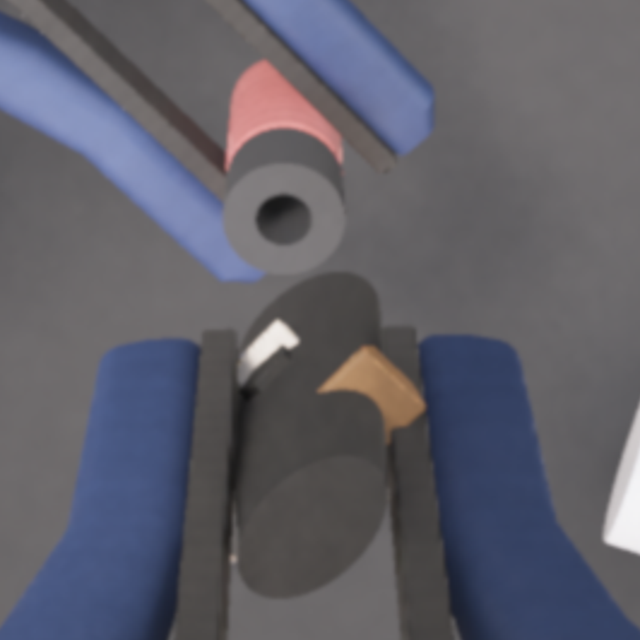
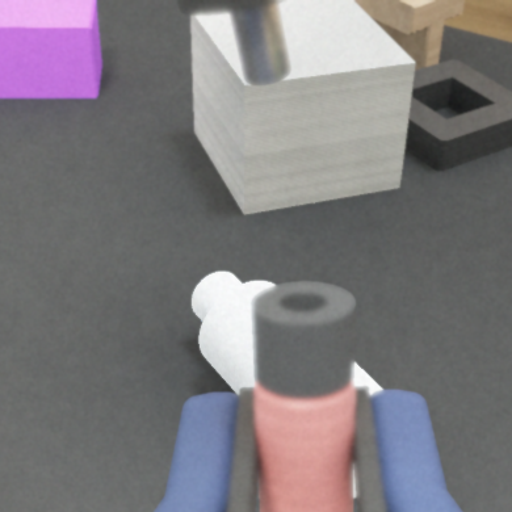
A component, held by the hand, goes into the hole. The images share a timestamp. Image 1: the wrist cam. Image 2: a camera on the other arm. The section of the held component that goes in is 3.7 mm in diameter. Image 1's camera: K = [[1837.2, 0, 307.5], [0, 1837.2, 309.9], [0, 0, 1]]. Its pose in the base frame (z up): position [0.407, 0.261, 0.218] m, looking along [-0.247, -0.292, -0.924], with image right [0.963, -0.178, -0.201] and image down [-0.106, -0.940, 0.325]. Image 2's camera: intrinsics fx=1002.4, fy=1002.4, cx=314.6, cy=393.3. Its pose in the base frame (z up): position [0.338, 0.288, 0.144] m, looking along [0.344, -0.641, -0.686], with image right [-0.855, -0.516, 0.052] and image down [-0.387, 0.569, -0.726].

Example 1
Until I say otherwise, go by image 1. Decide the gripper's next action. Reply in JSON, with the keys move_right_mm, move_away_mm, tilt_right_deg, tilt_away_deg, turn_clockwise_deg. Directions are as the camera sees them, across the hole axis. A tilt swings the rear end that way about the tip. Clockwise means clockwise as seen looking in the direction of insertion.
{"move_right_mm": -1.6, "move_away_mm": 1.9, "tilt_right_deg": 0, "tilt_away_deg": 14, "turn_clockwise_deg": 0}
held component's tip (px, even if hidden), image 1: (306, 319)
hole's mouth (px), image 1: (283, 219)
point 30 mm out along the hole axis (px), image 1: (281, 427)
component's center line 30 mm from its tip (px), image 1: (310, 465)
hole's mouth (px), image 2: (303, 302)
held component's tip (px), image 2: (267, 75)
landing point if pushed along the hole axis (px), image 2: (275, 304)
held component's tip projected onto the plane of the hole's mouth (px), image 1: (304, 196)
